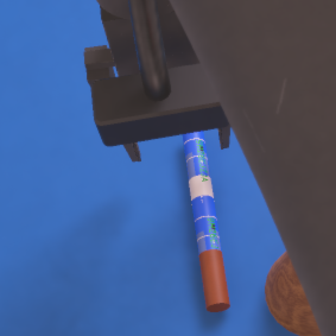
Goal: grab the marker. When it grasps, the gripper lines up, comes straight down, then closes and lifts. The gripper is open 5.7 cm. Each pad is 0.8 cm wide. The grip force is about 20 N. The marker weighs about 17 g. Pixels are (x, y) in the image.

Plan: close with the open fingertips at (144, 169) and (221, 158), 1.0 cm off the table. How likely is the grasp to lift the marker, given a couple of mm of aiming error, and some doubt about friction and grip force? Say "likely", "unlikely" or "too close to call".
too close to call
